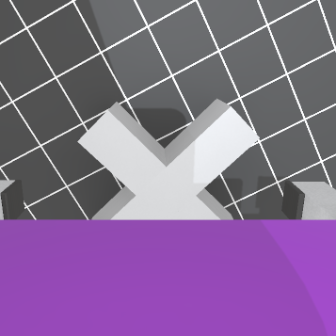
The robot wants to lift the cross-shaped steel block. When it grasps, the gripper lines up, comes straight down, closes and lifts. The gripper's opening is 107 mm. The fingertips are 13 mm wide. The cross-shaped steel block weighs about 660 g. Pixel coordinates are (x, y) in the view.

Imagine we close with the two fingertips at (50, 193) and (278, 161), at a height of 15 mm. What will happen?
It's held firmly, and lifts cleanly.
